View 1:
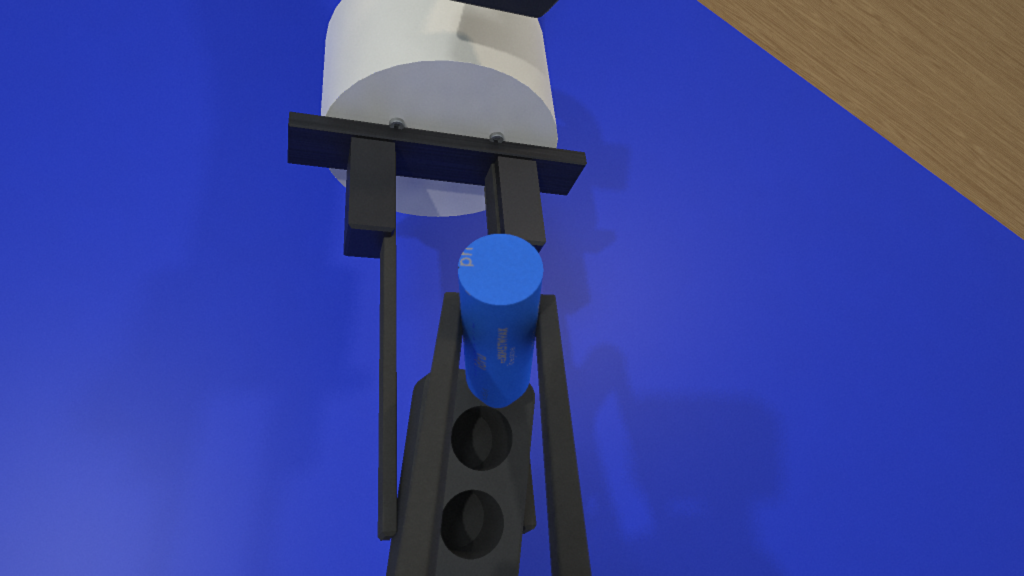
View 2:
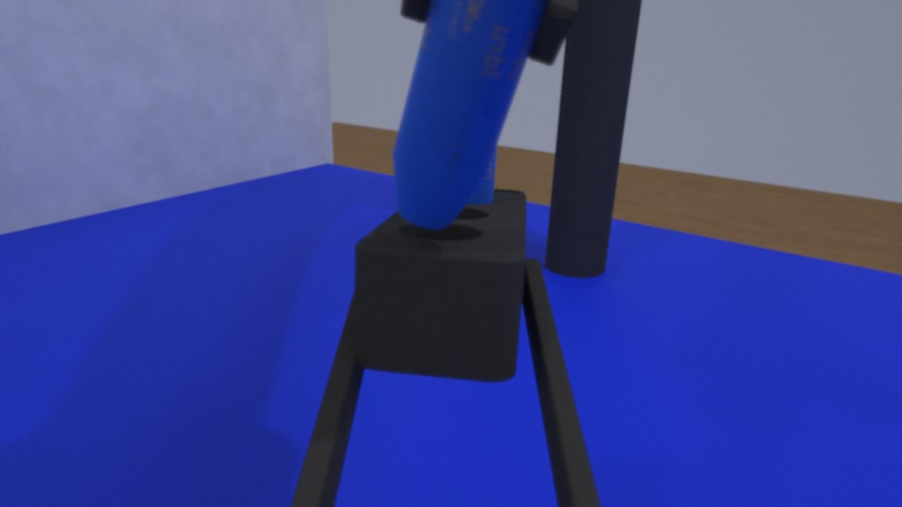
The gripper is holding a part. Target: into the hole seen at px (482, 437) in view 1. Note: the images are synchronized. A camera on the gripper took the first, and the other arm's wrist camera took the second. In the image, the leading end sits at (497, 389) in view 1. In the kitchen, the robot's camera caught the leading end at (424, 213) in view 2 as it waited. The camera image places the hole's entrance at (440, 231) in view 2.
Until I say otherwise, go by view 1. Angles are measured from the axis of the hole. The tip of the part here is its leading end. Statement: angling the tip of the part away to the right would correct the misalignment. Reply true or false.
false
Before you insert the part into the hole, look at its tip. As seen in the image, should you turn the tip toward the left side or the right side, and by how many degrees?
The left side, 14 degrees
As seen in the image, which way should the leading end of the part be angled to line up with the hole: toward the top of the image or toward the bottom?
top
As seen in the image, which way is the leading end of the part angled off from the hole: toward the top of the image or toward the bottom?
bottom
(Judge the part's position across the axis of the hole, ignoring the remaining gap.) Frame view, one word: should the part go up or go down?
down
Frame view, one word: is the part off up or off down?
up
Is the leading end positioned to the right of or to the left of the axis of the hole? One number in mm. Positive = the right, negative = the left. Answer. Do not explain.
3
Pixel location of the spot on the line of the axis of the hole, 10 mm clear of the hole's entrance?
(492, 436)
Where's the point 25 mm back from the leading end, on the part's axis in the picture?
(498, 343)
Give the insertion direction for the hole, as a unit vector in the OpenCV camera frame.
[-0.28, 0.24, 0.93]
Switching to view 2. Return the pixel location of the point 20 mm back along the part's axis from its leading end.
(458, 100)
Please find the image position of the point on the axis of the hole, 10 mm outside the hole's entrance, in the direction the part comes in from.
(443, 178)
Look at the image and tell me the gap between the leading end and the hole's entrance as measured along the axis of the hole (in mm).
5
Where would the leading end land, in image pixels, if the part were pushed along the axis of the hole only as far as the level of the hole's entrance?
(423, 244)
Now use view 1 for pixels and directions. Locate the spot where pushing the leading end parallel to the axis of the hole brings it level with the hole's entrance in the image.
(492, 391)
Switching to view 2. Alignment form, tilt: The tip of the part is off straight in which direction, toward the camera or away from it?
The tip is off straight by 18° away from the camera.
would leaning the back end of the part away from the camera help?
yes
